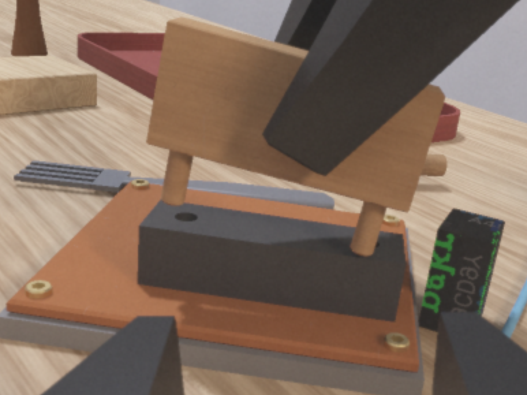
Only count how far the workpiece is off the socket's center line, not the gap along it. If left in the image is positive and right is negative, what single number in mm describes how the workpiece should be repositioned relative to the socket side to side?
-2.5 mm
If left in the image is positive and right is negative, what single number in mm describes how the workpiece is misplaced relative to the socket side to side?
+2.5 mm
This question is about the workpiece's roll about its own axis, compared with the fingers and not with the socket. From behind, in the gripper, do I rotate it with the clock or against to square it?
against
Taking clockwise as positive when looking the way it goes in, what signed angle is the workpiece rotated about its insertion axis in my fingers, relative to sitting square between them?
18.2°
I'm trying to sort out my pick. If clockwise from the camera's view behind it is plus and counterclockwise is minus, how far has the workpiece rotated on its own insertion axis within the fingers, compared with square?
18.2°
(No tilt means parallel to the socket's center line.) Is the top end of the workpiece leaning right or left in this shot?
Right.
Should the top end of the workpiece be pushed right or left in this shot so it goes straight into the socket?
Left.
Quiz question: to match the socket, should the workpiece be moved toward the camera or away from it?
Away from it
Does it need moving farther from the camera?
Yes.
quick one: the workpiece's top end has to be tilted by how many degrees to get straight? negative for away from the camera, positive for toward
+1.8°
